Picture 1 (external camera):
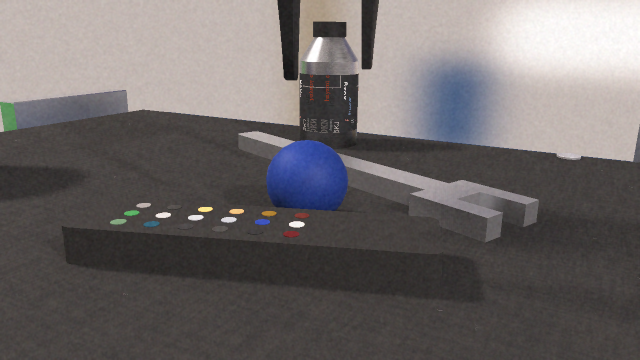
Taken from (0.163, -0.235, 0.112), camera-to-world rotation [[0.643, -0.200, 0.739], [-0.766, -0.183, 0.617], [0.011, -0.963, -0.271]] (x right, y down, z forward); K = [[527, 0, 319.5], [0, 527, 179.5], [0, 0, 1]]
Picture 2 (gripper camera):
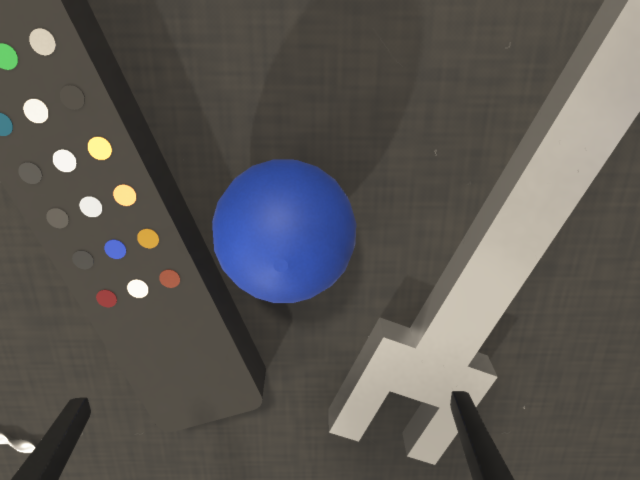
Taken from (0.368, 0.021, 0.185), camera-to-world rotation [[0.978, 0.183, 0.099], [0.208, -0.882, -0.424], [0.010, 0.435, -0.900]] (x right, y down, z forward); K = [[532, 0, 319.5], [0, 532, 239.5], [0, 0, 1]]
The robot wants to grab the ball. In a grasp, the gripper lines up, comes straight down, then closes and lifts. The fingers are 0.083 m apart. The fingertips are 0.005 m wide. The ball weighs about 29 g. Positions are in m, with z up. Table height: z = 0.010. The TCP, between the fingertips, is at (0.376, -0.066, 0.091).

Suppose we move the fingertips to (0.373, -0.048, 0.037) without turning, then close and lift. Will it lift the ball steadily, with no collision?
Yes.

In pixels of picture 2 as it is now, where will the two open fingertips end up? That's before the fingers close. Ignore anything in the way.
(147, 234) and (417, 229)

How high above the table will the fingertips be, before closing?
0.027 m

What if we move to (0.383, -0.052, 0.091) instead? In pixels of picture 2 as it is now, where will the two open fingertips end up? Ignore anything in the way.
(123, 363) and (500, 356)

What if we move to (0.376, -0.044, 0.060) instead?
(136, 259) and (448, 253)
